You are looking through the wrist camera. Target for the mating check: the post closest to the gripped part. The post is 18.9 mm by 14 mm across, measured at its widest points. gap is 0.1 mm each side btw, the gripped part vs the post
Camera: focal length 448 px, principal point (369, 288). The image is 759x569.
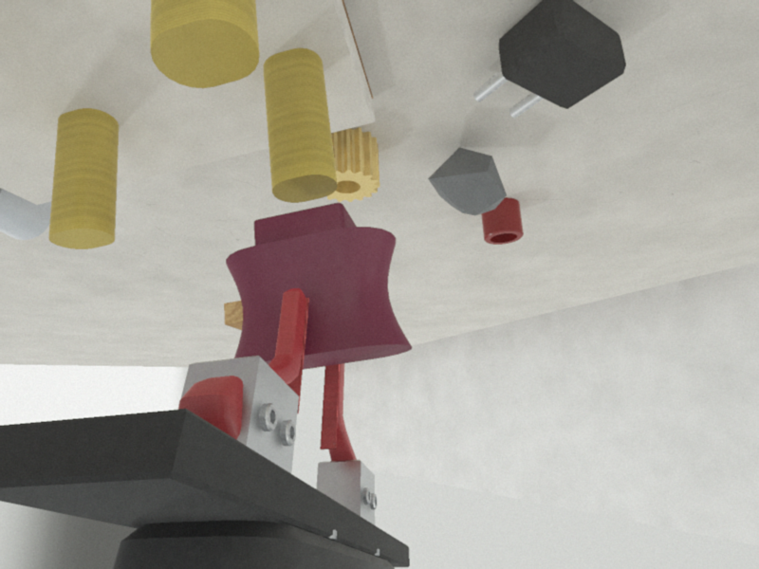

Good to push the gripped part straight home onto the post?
Yes. It's lined up and straight, so guide it straight on.
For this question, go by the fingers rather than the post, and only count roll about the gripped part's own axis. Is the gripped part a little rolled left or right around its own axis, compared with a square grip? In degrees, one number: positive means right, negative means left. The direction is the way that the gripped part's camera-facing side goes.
0
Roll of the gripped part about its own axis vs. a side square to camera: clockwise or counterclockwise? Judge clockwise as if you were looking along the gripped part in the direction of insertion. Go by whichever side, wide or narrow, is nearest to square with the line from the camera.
Counterclockwise
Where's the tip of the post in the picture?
(305, 189)
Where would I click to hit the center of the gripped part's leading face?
(308, 225)
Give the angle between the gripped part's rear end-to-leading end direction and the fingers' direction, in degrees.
20 degrees
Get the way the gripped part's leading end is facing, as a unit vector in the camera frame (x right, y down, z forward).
[-0.12, -0.95, 0.27]
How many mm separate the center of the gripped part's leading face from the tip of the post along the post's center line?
11.3 mm
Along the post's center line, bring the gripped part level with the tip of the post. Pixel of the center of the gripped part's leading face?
(305, 189)
